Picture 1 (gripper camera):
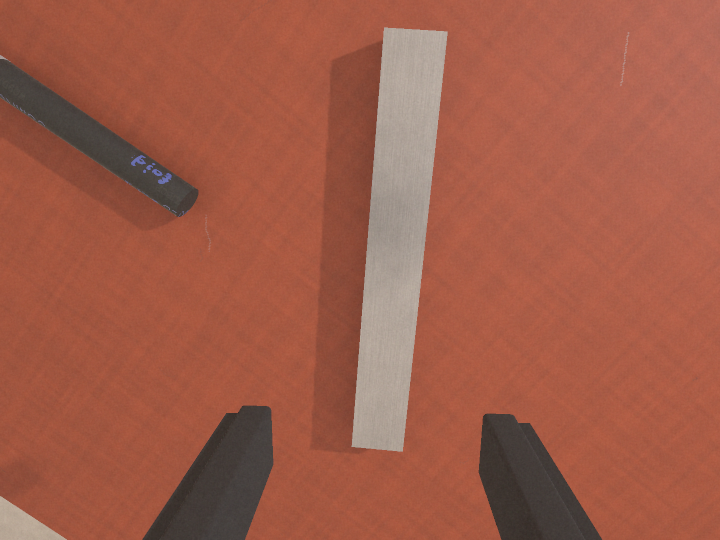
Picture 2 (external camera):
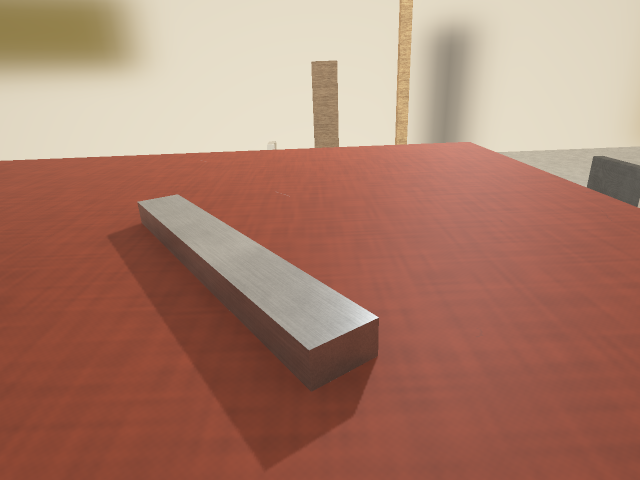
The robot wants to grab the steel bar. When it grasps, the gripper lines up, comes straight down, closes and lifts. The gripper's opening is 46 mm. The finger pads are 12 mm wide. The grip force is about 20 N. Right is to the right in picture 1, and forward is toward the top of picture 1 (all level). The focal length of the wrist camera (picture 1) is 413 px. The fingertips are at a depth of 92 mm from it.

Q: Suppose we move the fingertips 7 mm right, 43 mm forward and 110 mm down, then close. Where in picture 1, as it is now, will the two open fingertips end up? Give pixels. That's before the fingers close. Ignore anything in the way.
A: [343, 210] and [443, 211]

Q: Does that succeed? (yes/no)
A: yes
